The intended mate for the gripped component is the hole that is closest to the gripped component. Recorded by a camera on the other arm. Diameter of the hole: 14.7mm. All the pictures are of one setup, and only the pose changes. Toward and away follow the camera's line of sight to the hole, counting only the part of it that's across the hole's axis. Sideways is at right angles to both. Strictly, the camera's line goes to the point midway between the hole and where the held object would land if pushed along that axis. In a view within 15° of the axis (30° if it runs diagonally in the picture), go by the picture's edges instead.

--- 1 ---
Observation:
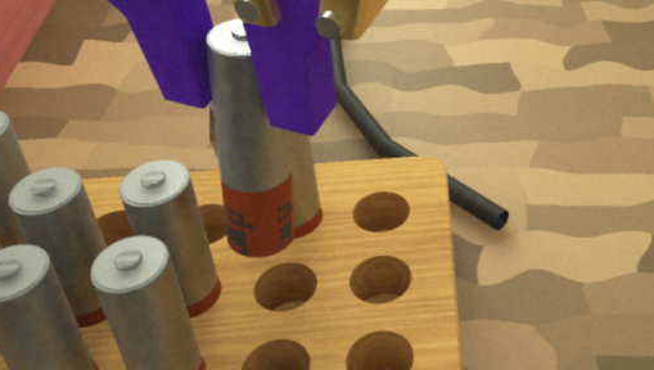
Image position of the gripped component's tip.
[261, 235]
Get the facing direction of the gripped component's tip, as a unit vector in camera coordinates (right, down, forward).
[-0.07, 0.86, 0.51]
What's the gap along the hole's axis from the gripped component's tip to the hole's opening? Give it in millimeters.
22.4 mm

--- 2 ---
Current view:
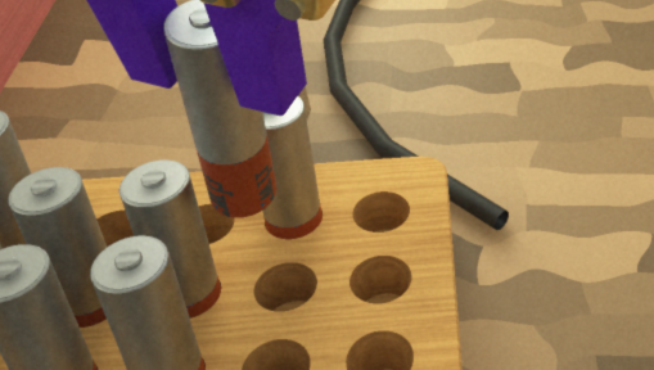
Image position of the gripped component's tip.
[243, 192]
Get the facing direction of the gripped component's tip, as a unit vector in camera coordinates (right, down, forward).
[-0.05, 0.73, 0.69]
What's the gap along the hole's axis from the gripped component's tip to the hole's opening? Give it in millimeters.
28.3 mm

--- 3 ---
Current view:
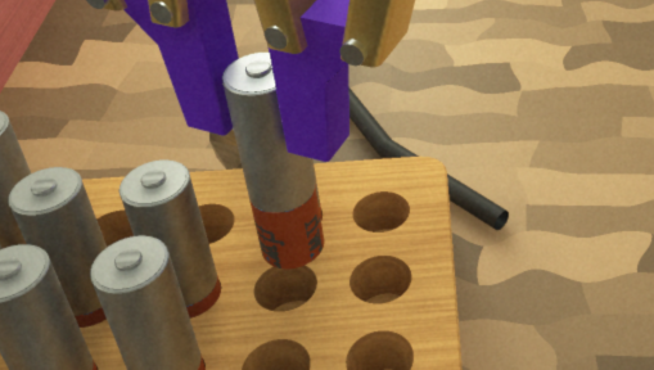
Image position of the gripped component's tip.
[293, 246]
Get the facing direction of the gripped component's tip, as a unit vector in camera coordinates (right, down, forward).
[0.01, 0.81, 0.58]
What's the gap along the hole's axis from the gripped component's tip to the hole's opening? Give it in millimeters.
11.2 mm

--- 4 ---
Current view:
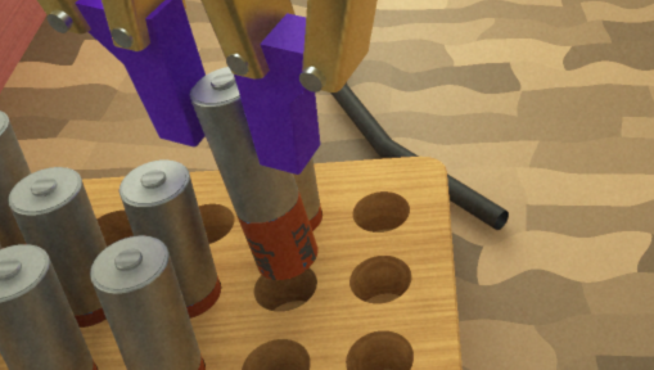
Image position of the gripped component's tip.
[288, 258]
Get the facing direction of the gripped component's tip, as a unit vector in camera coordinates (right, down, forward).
[0.14, 0.83, 0.54]
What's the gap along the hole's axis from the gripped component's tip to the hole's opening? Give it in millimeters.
6.8 mm

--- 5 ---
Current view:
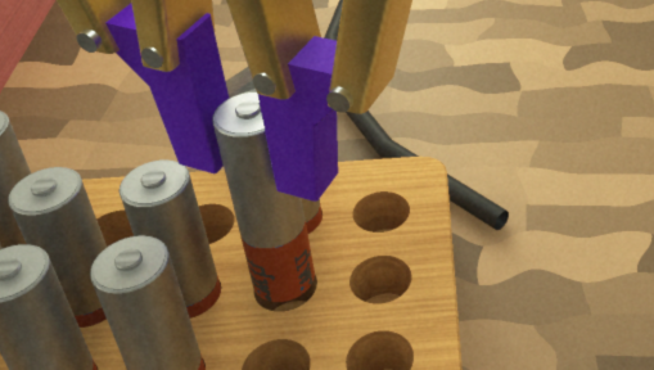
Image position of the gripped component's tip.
[284, 278]
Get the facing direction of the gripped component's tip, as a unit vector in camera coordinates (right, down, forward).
[0.01, 0.81, 0.58]
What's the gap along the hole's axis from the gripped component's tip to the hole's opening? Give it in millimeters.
2.7 mm

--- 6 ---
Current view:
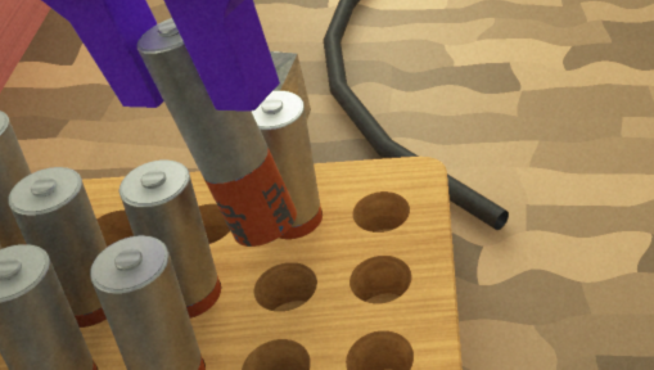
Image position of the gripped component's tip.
[265, 224]
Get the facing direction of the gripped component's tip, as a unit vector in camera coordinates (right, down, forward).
[0.22, 0.83, 0.51]
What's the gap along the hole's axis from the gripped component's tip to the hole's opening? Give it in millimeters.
23.0 mm
